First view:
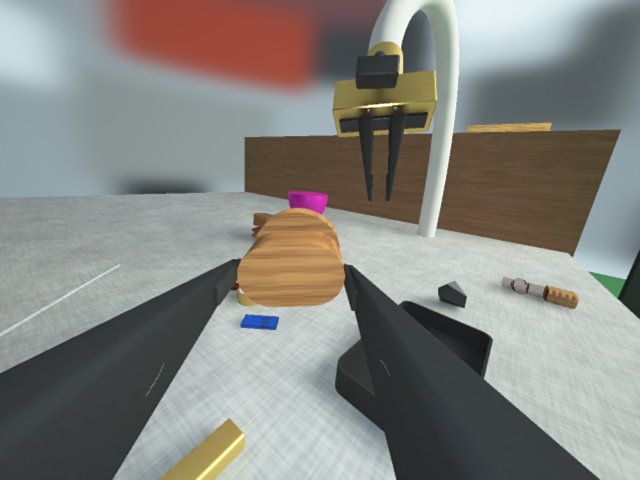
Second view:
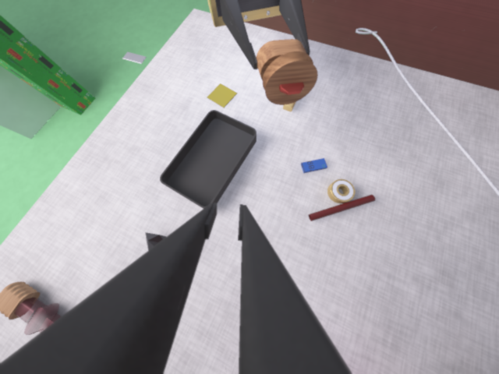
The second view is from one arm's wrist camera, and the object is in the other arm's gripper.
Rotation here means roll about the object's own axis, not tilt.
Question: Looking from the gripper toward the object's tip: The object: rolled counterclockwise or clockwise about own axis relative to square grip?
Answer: Counterclockwise
